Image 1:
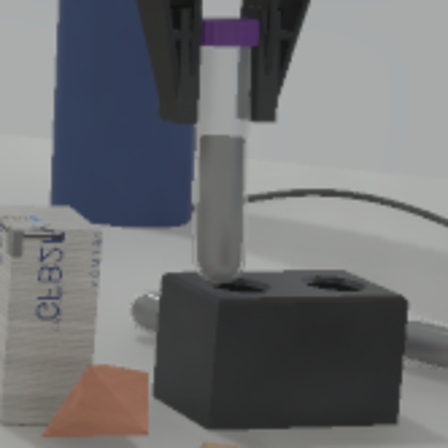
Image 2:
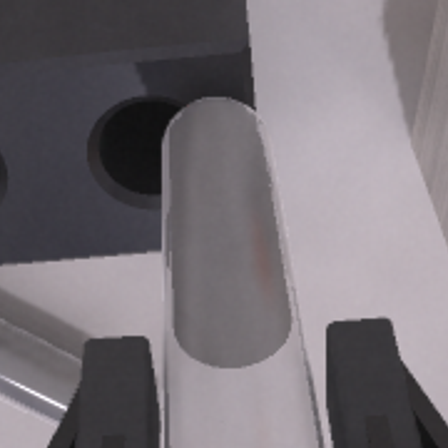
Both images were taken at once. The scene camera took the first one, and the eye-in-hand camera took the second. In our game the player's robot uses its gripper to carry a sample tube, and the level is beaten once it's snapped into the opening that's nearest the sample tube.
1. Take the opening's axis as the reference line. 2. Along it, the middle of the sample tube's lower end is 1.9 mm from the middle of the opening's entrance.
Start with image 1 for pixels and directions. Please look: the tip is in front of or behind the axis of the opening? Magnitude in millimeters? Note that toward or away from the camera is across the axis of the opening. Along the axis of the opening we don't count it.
8.8 mm in front
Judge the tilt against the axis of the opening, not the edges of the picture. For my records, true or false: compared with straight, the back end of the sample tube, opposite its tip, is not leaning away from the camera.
False
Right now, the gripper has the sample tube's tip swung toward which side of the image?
Right
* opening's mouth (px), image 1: (239, 285)
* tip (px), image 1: (218, 282)
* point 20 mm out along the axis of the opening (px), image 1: (244, 217)
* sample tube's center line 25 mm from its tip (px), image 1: (220, 196)
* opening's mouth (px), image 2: (151, 154)
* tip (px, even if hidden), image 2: (214, 125)
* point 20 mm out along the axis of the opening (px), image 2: (145, 231)
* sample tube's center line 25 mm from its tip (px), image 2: (224, 231)
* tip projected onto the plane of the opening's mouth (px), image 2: (214, 118)
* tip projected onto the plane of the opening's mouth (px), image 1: (217, 289)
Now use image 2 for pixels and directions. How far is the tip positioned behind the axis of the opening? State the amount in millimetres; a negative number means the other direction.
-6.0
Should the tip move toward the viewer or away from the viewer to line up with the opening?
away
